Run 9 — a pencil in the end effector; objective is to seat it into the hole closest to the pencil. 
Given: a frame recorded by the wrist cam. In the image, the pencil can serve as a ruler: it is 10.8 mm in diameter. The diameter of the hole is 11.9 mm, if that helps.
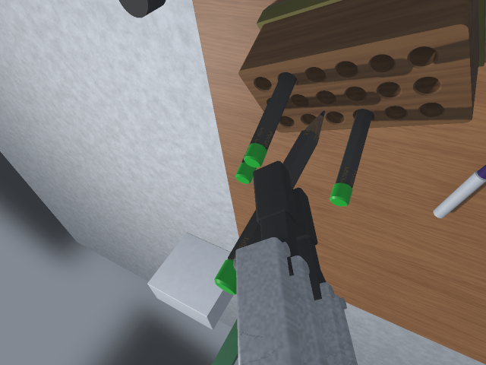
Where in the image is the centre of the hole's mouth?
(346, 70)
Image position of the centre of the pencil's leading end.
(324, 111)
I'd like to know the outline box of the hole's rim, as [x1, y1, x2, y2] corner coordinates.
[335, 62, 357, 78]
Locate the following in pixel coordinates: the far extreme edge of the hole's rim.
(343, 78)
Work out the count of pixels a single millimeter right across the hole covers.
1.8
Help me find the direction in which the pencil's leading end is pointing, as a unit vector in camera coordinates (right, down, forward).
[0.48, -0.75, 0.45]
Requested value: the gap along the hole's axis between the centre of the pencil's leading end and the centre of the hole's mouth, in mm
29 mm
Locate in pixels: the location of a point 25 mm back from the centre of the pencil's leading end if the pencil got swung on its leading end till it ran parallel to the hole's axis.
(311, 149)
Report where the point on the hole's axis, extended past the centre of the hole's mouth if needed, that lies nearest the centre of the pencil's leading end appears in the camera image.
(333, 109)
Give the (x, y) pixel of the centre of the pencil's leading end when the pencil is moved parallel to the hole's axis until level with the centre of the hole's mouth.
(337, 72)
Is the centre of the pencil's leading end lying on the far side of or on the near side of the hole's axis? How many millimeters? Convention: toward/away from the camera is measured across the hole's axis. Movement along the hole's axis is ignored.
far side, 3 mm
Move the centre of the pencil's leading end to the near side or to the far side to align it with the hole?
near side
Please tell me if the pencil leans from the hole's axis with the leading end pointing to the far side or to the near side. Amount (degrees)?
far side, 5°
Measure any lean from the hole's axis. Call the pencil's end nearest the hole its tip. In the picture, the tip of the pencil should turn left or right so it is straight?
left
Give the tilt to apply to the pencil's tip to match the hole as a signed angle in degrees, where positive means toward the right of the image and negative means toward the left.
-7°
